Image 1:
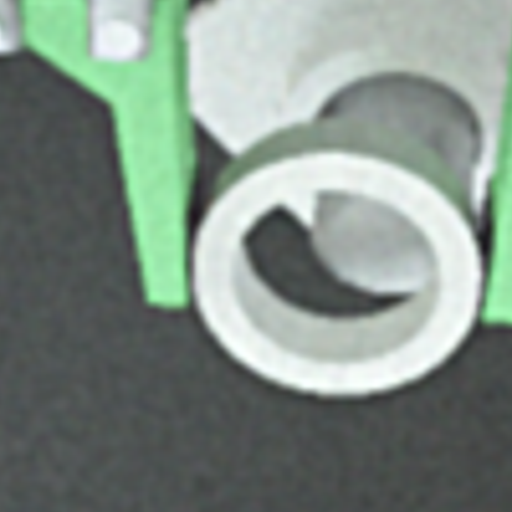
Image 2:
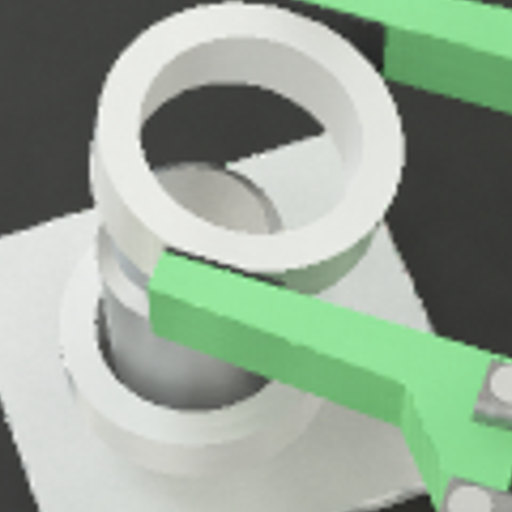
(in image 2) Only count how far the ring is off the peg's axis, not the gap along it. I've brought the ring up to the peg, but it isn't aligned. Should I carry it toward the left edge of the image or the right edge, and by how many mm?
The left edge, 6.3 mm

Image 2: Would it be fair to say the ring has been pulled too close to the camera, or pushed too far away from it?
pushed

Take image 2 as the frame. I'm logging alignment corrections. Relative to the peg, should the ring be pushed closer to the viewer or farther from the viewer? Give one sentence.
It should be pushed closer to the viewer.

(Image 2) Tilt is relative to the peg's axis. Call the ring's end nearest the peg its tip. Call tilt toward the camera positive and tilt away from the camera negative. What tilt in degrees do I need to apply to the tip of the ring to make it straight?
+2.4°

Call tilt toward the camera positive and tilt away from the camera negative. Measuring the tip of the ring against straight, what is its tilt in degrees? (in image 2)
-2.4°

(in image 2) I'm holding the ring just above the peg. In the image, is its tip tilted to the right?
No

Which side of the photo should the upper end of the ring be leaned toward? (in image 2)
The left.

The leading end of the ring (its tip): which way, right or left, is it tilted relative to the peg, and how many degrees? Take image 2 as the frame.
Left, 10.3°
